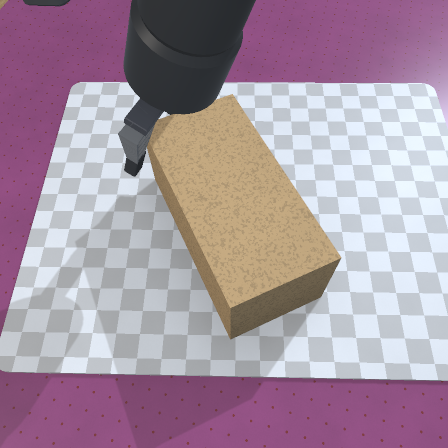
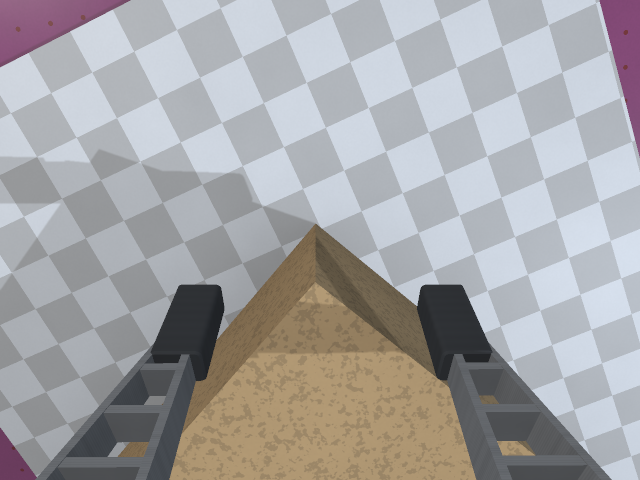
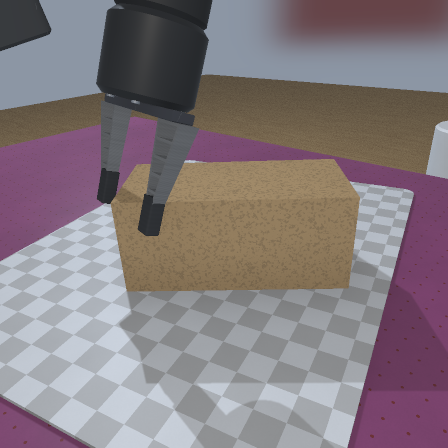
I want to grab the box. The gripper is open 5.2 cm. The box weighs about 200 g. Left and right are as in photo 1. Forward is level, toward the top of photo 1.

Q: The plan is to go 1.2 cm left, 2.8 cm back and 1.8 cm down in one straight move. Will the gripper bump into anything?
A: Yes.
